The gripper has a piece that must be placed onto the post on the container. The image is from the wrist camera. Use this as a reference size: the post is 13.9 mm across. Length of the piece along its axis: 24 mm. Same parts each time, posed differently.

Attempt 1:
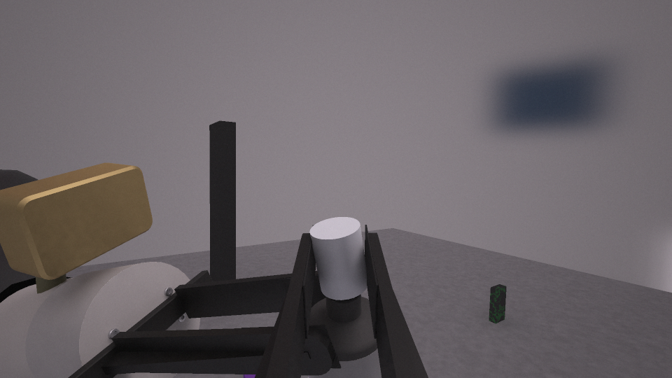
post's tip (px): (343, 291)

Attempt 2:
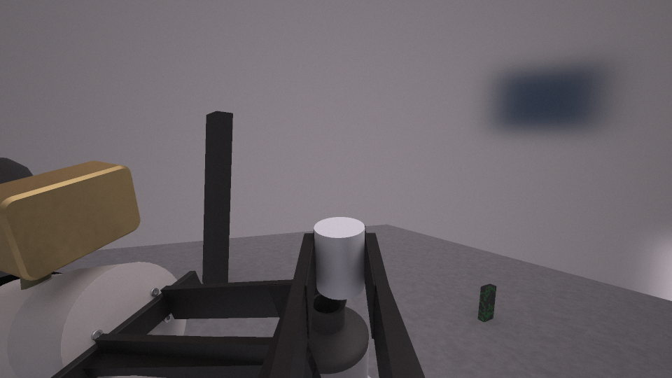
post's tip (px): (327, 303)

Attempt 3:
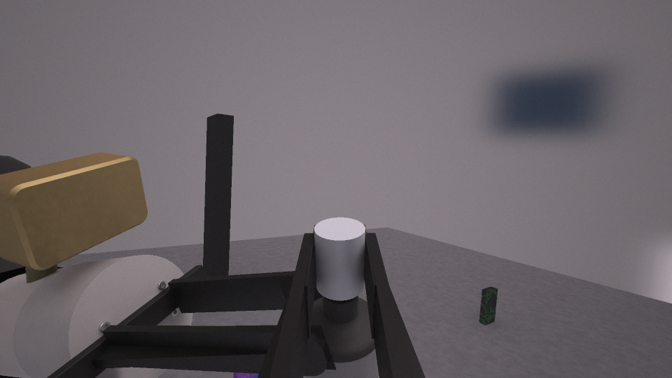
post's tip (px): (340, 291)

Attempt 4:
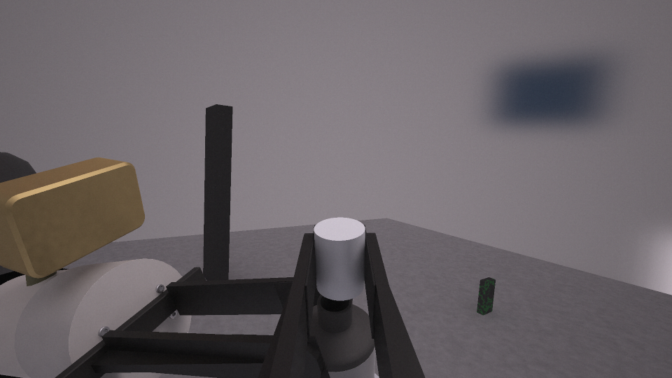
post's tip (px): (334, 301)

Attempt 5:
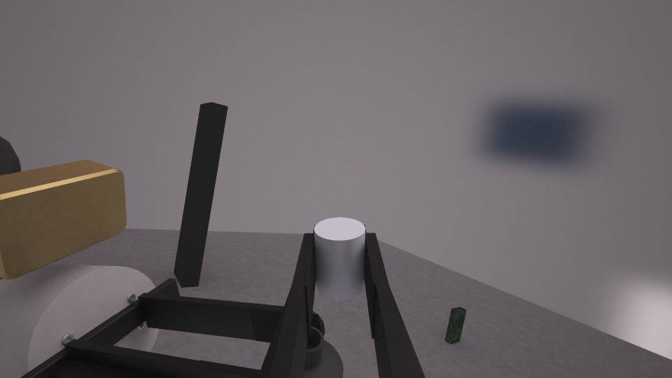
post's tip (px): (306, 338)

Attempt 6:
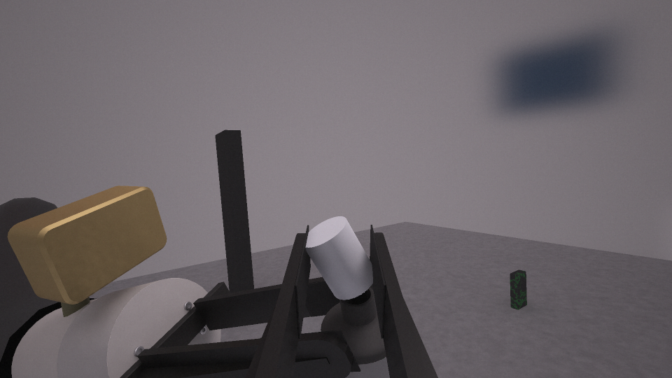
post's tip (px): (356, 294)

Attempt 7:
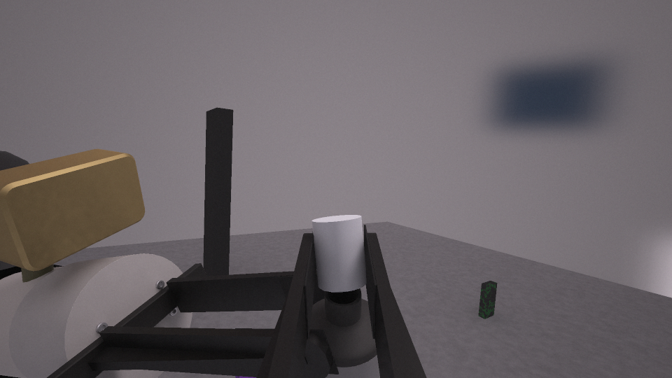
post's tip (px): (343, 293)

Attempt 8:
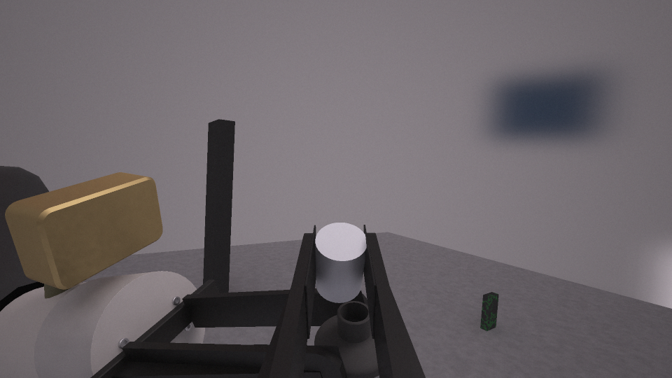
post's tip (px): (354, 311)
